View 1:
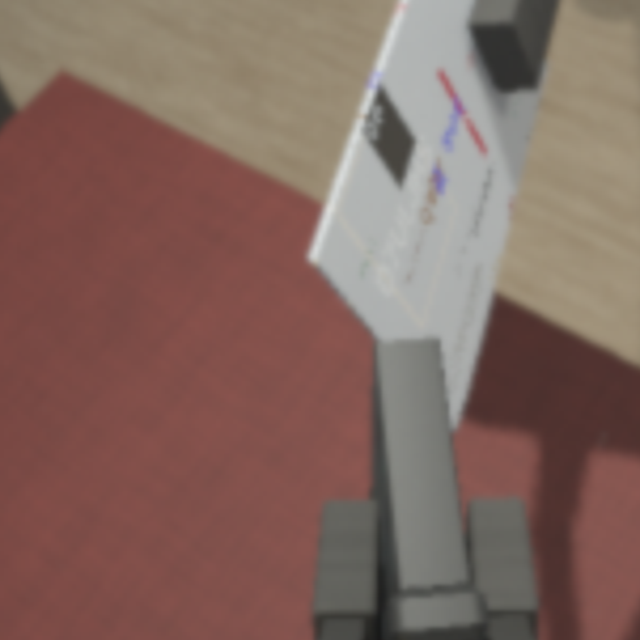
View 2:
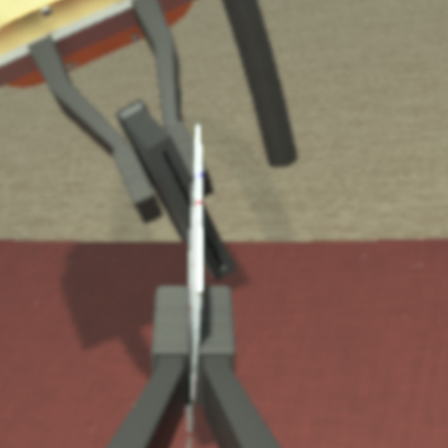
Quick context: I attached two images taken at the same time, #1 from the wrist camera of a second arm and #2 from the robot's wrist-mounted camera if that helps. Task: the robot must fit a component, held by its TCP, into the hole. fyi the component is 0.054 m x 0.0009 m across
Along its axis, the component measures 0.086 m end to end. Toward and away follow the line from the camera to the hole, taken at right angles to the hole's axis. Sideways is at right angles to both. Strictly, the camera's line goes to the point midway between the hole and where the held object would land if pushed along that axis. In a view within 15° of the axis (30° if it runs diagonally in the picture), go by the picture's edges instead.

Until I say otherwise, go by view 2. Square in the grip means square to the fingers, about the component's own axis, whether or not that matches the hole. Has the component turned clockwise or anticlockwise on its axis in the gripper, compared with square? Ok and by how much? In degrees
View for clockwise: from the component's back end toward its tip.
3° clockwise
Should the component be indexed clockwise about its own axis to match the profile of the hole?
No
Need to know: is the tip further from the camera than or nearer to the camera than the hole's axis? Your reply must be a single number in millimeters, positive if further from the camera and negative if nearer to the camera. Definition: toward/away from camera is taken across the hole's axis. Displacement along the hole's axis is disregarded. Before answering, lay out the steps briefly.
View 2: tip at [193, 198], hole at [195, 213]
View 1: tip at [390, 356], hole at [399, 434]
Let g be the gap along the axis, d the offset away from view 2's camera, and s the offset to the right in view 2
s ≈ 3.0 mm
In view 2 it looks -4.1 mm out along the axis: 0.53 g + 0.85 d - 0.01 s = -4.1
In view 1 it looks 12.2 mm out along the axis: 0.91 g - 0.4 d + 0.11 s = 12.2
Solving: g = 8.6 mm, d = -10.1 mm
So: -10.1
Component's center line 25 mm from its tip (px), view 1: [429, 225]
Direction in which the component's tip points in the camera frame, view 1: [-0.24, 0.83, -0.50]
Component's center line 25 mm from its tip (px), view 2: [193, 239]
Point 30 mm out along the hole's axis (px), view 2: [226, 251]
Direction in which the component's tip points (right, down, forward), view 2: [-0.01, -0.44, 0.90]
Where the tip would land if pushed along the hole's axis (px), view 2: [185, 189]
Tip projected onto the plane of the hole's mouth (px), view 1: [395, 405]
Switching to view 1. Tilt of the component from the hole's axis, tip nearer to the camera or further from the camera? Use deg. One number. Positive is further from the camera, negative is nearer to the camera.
1
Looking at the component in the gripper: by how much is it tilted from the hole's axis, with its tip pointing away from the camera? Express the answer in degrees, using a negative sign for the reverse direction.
1
